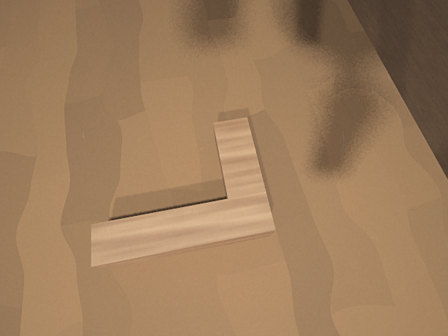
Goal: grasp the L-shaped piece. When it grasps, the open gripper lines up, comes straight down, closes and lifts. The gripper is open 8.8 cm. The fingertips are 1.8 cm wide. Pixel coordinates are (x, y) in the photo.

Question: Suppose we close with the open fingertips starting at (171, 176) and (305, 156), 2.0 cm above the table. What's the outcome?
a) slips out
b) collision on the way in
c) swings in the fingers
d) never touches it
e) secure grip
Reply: e
